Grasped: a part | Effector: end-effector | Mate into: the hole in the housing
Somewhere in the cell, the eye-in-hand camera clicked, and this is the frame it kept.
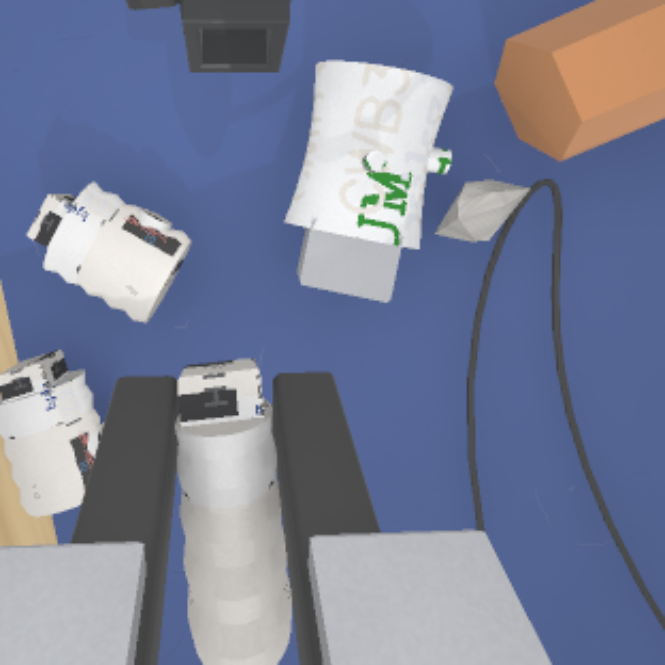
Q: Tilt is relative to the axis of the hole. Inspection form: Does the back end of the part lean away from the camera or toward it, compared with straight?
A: The back end leans 3° away from the camera.
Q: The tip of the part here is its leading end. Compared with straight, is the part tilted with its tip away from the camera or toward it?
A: It's tilted with its tip toward the camera.
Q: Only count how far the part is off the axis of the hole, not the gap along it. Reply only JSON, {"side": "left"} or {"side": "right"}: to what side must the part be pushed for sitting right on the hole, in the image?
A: {"side": "right"}
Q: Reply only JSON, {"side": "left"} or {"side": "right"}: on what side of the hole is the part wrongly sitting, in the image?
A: {"side": "left"}
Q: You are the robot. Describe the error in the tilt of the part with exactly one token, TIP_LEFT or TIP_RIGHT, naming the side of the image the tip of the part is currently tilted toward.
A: TIP_LEFT
